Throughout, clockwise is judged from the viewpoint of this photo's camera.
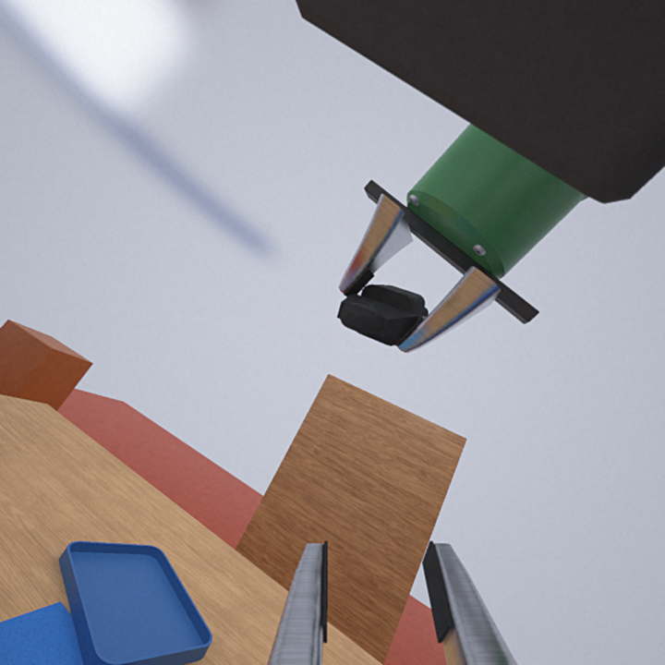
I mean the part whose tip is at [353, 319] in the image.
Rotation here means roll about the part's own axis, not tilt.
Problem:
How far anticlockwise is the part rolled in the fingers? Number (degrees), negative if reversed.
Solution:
23

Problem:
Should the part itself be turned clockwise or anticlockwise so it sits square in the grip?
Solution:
clockwise
